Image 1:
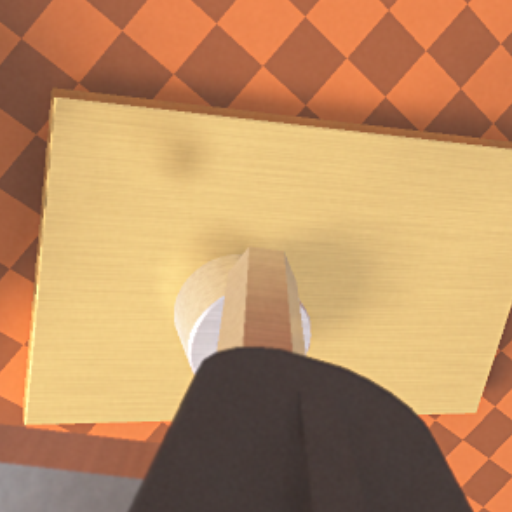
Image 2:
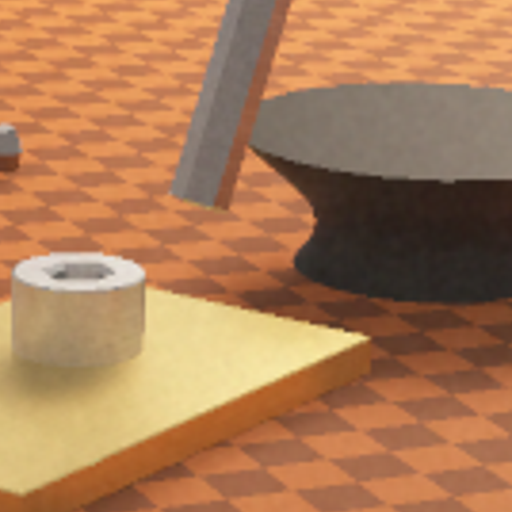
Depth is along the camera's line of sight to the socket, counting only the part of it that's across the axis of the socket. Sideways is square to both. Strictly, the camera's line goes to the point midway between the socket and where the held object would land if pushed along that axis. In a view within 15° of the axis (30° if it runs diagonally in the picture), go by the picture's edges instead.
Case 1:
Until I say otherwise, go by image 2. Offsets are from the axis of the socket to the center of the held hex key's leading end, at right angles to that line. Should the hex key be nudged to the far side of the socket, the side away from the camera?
Yes
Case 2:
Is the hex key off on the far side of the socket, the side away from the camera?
No
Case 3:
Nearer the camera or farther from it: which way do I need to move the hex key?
Farther from it.
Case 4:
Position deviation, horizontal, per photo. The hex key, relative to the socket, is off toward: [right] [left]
Right
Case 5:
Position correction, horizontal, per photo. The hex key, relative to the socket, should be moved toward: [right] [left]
Left
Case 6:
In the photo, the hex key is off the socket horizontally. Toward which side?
The right side
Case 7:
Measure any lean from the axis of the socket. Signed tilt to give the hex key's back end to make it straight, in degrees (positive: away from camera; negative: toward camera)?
-11°
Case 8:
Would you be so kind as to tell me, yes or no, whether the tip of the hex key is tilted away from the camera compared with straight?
No
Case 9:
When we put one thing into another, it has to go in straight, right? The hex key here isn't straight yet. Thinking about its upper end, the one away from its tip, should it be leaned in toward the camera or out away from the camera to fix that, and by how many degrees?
In toward the camera, 11 degrees.
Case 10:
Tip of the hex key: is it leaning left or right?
Left.
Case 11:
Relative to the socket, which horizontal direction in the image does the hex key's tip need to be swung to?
Right
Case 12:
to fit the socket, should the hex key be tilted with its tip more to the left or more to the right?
right
